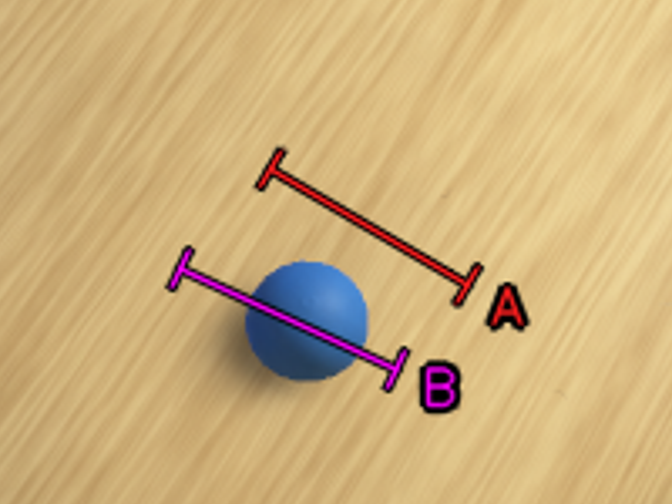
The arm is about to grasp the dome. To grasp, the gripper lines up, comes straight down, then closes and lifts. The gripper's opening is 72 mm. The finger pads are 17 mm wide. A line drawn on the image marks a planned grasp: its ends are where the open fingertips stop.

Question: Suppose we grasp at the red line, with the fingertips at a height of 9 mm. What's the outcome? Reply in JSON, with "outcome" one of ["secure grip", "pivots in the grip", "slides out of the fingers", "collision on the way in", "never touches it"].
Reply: {"outcome": "never touches it"}
